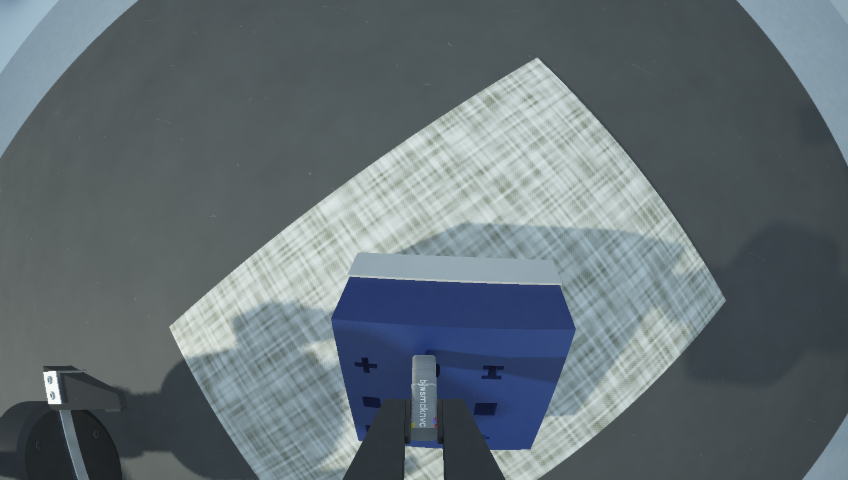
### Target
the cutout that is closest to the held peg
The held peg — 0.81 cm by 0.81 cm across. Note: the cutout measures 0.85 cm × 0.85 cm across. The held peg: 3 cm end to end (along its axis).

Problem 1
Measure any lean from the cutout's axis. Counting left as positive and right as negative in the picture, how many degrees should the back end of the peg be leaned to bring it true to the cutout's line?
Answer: 5°

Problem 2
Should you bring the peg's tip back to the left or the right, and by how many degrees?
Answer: The right, 5°

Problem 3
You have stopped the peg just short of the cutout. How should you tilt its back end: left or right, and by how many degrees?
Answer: Left, 5°

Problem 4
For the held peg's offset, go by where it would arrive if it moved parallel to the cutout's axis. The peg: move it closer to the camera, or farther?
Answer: Farther

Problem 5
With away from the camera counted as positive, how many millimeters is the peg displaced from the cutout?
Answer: -7.6 mm

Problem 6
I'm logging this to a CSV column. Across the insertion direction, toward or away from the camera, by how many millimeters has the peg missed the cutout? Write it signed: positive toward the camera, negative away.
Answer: 7.6

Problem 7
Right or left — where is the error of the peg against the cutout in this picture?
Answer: Left

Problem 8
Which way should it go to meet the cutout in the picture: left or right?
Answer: Right

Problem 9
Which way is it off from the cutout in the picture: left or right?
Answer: Left
